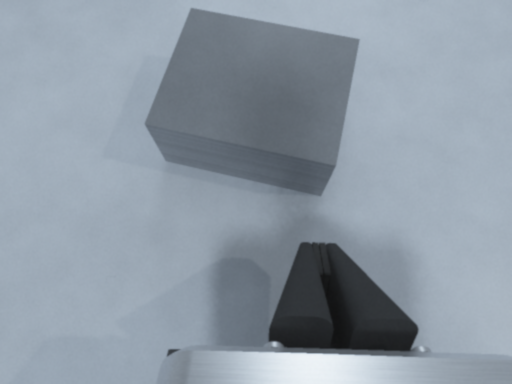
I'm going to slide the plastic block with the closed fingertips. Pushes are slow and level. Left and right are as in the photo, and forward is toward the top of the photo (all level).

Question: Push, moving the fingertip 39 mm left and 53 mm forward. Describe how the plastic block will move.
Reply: It slides, and turns clockwise by about 15° (seen from above).
